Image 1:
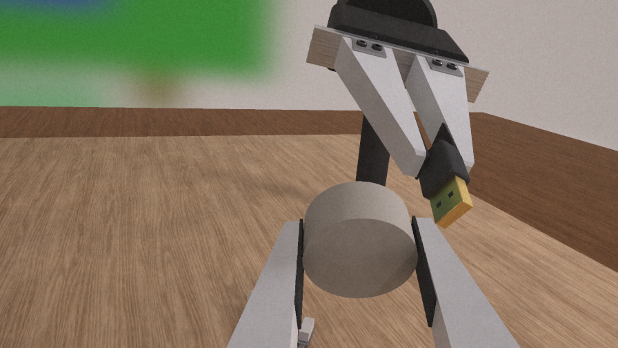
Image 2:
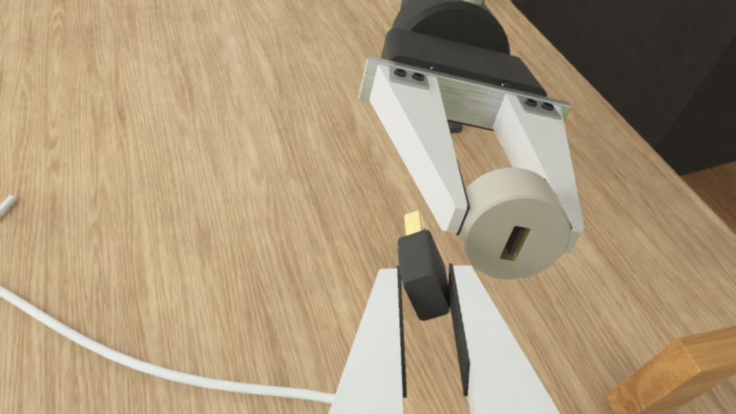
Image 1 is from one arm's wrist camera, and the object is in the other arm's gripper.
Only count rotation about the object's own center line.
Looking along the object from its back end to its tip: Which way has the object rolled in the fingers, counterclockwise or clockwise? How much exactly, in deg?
Counterclockwise, 19°
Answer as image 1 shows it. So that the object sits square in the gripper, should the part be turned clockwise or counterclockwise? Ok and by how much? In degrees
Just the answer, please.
Counterclockwise, 19°
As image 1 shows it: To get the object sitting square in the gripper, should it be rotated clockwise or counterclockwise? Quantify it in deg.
Counterclockwise, 19°
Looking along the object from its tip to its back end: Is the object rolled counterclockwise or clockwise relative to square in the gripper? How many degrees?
Clockwise, 19°
